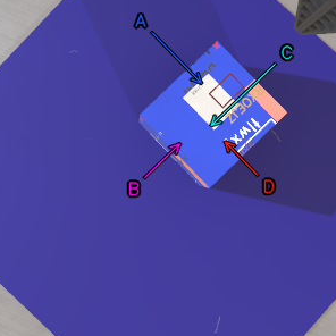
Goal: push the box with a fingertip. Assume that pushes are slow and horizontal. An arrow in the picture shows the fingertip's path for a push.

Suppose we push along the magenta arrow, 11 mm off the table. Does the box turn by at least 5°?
No
